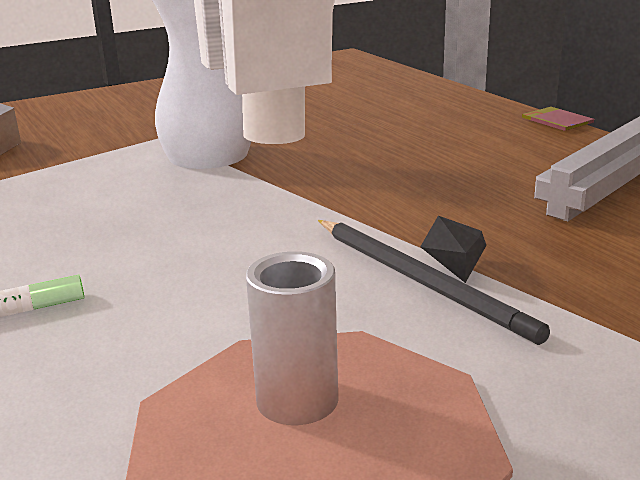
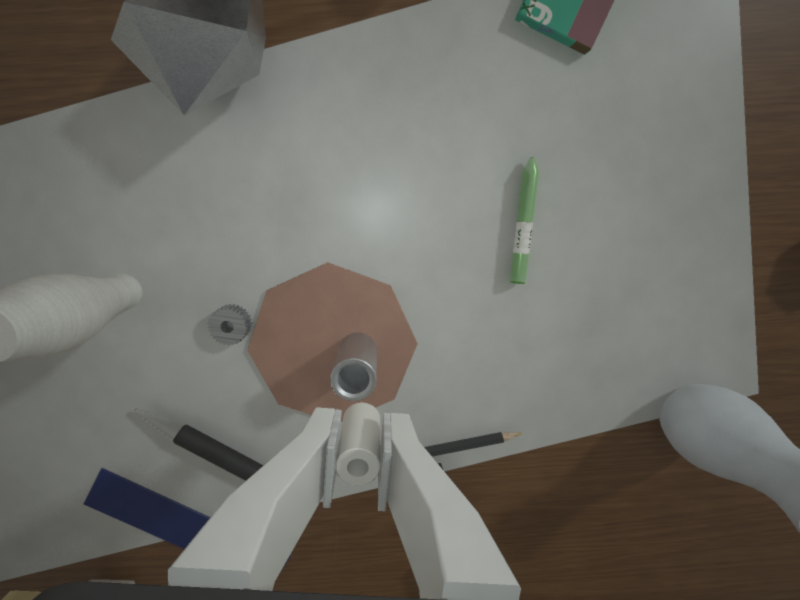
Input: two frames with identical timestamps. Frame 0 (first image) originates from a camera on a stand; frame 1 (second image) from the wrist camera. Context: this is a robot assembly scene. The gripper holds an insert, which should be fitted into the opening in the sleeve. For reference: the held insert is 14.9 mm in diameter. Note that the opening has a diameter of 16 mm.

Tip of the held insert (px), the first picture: [274, 134]
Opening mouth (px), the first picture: [290, 270]
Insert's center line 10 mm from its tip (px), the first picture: [273, 94]
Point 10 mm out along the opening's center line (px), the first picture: [288, 235]
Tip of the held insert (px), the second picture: [361, 419]
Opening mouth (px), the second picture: [353, 380]
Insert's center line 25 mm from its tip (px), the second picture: [358, 462]
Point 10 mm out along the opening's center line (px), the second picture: [351, 390]
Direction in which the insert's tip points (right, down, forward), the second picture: [-0.02, -0.26, 0.96]
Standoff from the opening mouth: 34.7 mm
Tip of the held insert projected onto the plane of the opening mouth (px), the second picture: [365, 380]
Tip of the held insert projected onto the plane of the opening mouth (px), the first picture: [281, 261]
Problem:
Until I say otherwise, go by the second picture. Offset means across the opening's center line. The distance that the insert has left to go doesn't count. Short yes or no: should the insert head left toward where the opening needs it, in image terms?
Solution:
Yes
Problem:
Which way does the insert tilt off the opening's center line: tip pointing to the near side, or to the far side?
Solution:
Near side
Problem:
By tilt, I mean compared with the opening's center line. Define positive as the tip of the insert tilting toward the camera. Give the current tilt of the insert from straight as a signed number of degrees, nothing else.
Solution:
3
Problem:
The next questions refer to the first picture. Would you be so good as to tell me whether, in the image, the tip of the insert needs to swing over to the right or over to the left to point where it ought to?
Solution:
It needs to swing 3° over to the right.
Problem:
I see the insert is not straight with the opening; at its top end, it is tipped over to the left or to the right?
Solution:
It is tipped to the right.
